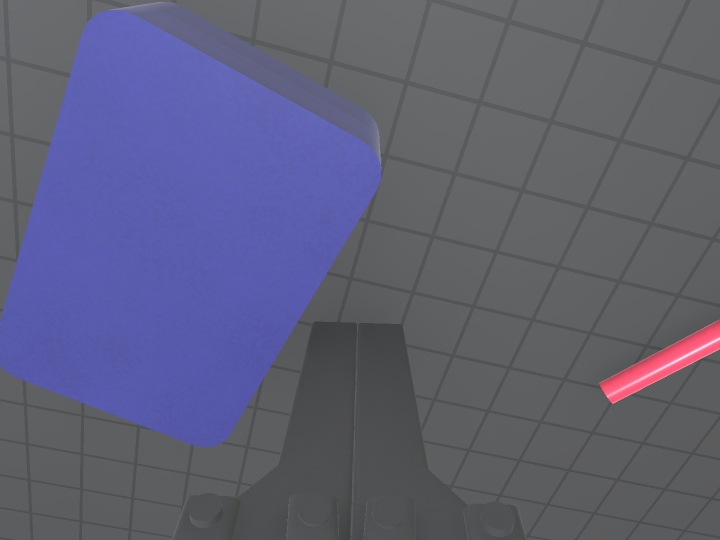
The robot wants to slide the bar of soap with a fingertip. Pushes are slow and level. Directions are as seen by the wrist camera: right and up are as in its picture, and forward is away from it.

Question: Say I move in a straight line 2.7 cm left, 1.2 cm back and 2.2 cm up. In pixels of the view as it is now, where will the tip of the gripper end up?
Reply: (228, 269)

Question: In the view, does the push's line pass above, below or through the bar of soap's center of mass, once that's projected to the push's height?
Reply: Through it

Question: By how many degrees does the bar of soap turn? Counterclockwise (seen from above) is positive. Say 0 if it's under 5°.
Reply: 0

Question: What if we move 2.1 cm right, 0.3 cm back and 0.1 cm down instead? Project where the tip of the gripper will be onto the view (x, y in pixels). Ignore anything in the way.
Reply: (448, 371)
